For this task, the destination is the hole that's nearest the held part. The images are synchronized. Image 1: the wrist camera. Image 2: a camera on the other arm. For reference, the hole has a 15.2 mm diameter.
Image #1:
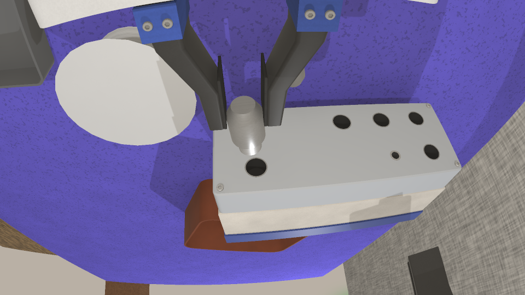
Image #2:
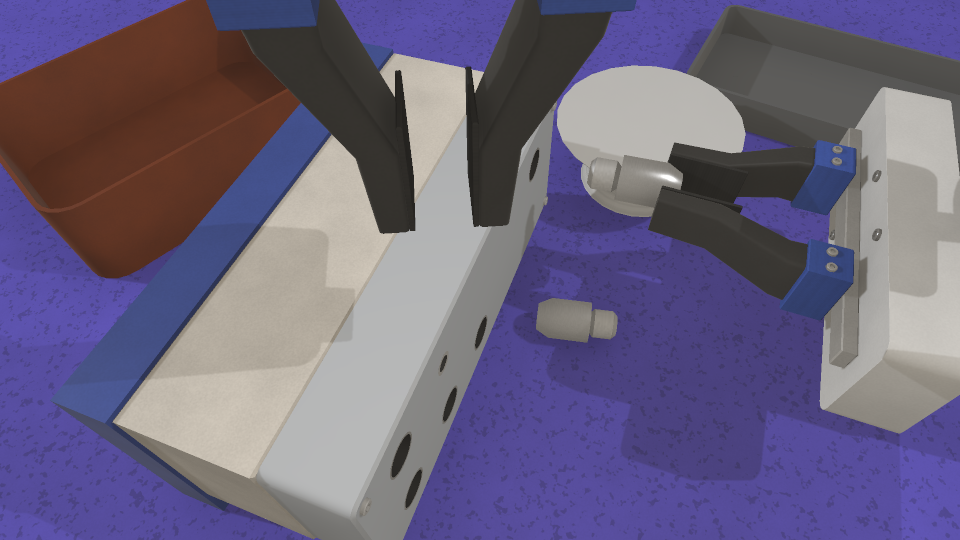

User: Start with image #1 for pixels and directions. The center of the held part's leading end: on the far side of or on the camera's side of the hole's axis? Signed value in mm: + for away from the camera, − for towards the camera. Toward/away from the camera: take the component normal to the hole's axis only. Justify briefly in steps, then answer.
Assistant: Image #1: tip at (250, 147), hole at (256, 167)
Image #2: tip at (589, 172), hole at (534, 164)
Let g be the gap along the axis, d the offset away from image #1's camera, and s the offset to the right in image #1
s ≈ -3.2 mm
In image #1 it looks 12.8 mm out along the axis: 0.52 g + 0.86 d + 0.01 s = 12.8
In image #2 it looks 26.0 mm out along the axis: 0.98 g + 0.13 d - 0.14 s = 26.0
Solving: g = 26.2 mm, d = -0.9 mm
=> -0.9
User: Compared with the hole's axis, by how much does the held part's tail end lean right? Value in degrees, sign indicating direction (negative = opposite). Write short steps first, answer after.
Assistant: Tip at (250, 147)
30 mm back along its center line: (245, 118)
If it were straight, that would be at (249, 118)
The difference has a component of 3.8 px left
At about 1.74 px/mm, that's 3.8 / 1.74 = 2.2 mm
Its tail end leans asin(2.2 / 30) = 4° that way, so its tip points right
=> -4
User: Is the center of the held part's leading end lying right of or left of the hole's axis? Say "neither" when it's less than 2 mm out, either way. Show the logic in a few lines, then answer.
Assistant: Tip at (250, 147), hole at (256, 167)
Gap along the axis ≈ 26.2 mm
Pushed straight in, it lands at (251, 168)
Its miss has a component of 4.4 px left
Scale that way ≈ 1.36 px/mm
Offset = 4.4 / 1.36 = 3.2 mm
=> left
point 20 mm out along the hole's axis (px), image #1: (255, 151)
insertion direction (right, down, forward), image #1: [0.00, 0.57, 0.82]
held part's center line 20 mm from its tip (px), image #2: (632, 180)
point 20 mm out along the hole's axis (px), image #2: (574, 174)
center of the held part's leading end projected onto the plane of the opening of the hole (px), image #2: (536, 159)
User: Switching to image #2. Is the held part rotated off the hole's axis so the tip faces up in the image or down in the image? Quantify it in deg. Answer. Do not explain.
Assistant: 3° down
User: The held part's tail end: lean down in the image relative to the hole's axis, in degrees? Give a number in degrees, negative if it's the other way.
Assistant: -3
